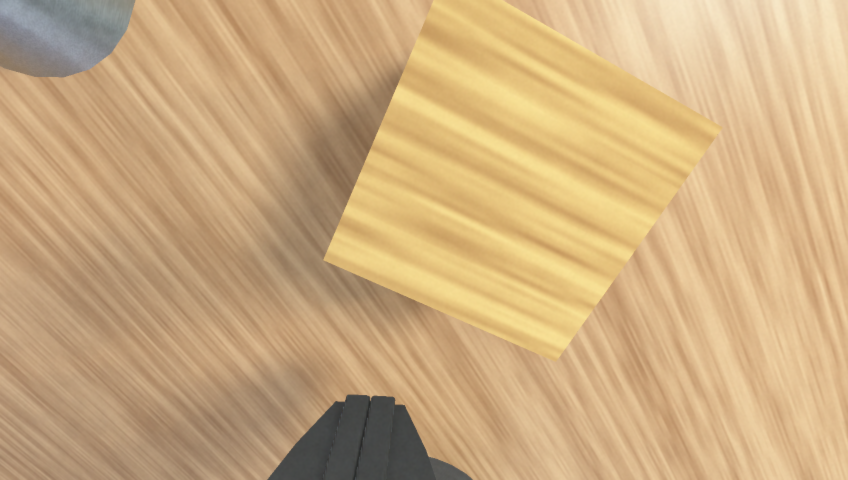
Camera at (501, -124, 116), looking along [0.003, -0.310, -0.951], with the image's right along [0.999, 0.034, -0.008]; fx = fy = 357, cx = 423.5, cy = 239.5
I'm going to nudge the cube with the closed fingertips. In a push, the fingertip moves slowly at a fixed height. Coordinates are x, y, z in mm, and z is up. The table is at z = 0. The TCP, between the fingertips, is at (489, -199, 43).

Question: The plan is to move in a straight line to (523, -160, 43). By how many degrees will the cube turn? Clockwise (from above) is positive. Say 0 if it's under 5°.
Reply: -25

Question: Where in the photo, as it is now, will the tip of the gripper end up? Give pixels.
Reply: (522, 291)

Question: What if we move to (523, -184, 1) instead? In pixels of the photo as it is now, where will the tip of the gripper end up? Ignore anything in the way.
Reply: (482, 299)

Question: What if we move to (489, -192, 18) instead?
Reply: (382, 345)

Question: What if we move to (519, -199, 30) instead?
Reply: (481, 391)

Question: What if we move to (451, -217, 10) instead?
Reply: (282, 388)
